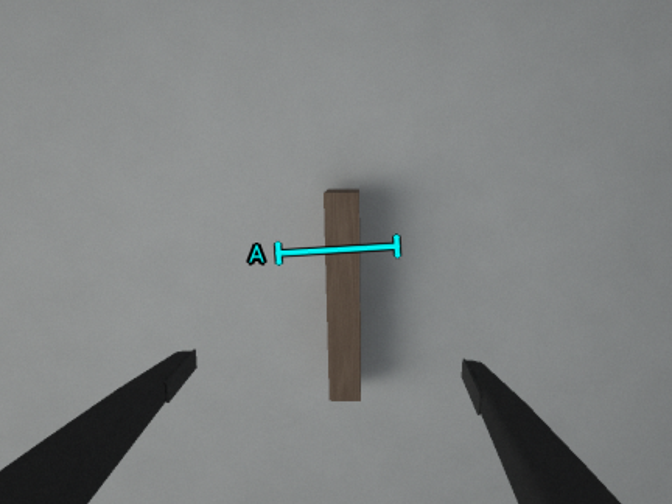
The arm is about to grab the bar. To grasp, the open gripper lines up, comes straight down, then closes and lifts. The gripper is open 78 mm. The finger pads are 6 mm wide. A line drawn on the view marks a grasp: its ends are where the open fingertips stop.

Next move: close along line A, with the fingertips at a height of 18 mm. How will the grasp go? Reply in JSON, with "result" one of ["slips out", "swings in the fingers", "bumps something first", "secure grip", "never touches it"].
{"result": "secure grip"}
